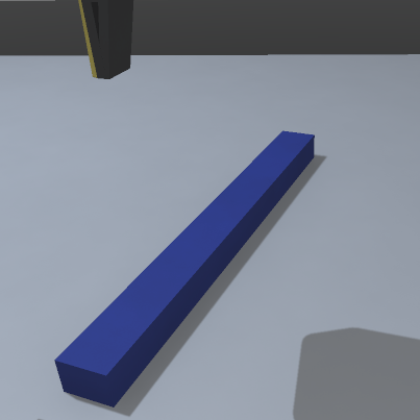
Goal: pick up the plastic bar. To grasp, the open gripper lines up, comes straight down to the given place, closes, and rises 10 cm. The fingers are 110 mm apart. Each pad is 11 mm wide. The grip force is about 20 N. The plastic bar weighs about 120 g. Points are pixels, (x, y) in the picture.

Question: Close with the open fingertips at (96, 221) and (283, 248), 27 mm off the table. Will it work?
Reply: No.
